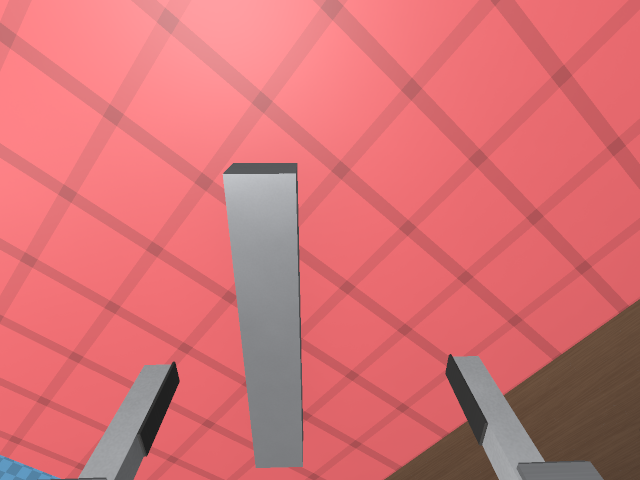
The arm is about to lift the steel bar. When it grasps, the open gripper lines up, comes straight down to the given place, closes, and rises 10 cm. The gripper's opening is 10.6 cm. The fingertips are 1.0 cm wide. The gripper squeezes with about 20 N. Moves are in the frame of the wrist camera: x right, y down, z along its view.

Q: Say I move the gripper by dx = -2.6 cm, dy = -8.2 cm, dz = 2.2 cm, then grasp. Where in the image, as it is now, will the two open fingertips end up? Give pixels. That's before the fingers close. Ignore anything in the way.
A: (141, 172) and (372, 169)

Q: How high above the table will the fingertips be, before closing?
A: 1.2 cm

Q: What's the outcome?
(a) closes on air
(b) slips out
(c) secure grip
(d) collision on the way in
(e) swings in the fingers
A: e
